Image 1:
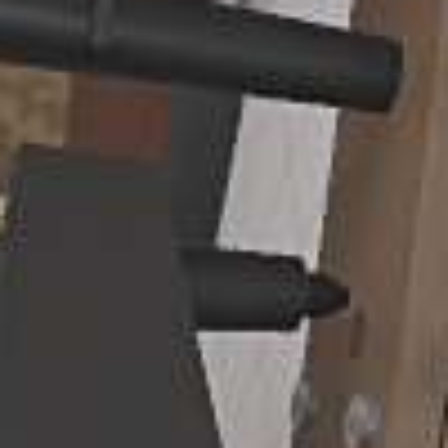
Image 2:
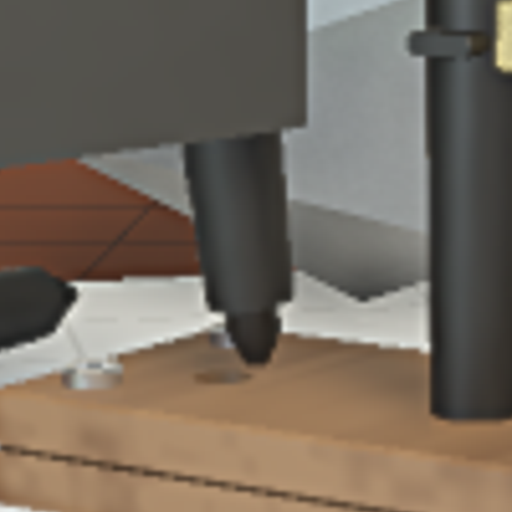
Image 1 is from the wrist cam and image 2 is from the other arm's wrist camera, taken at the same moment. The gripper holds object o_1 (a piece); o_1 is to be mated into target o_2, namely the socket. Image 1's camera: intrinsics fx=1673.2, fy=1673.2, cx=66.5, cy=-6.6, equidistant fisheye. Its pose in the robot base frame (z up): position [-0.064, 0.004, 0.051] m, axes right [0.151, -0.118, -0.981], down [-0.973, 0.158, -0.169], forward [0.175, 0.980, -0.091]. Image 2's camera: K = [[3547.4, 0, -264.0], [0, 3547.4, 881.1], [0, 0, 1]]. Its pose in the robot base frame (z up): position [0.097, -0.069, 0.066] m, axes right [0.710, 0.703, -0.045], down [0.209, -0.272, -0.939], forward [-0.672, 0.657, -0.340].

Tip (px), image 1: (346, 297)
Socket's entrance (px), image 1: (357, 335)
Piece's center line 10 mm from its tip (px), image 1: (235, 290)
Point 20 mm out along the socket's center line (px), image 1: (127, 303)
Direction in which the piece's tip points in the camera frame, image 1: [0.97, 0.11, 0.20]
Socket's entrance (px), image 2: (223, 377)
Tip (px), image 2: (258, 363)
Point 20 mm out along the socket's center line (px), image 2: (223, 107)
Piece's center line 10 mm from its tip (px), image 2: (242, 231)
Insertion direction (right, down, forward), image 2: [0.05, 0.94, 0.34]
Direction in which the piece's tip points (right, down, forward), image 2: [0.17, 0.92, 0.36]
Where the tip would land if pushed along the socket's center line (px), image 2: (258, 381)
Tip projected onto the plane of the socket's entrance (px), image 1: (361, 299)
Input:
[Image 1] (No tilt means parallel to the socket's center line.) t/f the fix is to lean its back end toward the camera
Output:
false
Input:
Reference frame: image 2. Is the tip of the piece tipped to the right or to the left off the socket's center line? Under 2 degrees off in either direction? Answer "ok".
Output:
Right
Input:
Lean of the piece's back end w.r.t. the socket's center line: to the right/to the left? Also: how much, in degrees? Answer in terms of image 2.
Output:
6.9 degrees left
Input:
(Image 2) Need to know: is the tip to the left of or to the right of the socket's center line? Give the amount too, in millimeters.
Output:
2.6 mm right
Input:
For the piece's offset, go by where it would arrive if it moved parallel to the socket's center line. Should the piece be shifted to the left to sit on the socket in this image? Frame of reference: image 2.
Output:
Yes
